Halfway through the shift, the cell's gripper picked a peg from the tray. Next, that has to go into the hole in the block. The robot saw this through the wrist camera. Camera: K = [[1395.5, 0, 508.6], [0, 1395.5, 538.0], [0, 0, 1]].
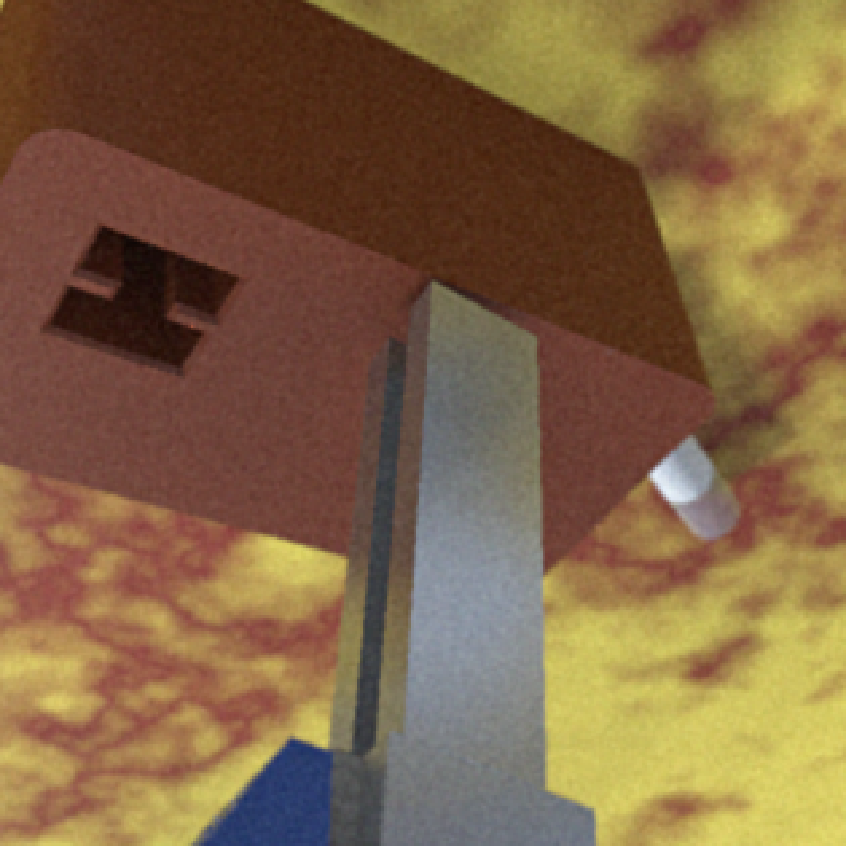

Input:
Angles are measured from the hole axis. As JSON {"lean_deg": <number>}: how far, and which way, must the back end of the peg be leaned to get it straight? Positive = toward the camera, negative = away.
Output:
{"lean_deg": -6}

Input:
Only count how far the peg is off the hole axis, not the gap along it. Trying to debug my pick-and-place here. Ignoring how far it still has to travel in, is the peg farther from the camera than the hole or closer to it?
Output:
Farther

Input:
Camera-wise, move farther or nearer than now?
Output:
Nearer

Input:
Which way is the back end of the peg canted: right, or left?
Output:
It's canted left.

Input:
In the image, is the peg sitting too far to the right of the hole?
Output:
Yes

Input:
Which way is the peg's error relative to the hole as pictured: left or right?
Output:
Right
